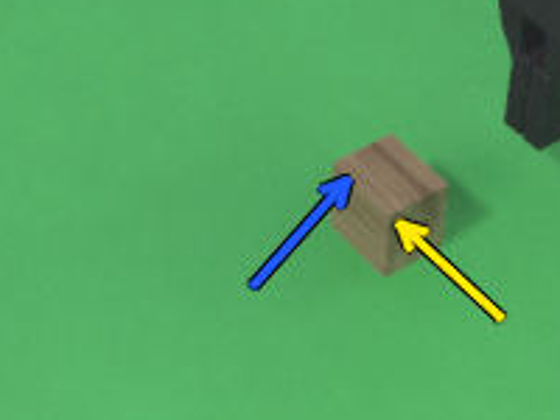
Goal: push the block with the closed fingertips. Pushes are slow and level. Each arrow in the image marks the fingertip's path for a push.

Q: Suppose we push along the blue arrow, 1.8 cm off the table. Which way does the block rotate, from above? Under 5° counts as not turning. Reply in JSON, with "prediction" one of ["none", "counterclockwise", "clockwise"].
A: {"prediction": "clockwise"}
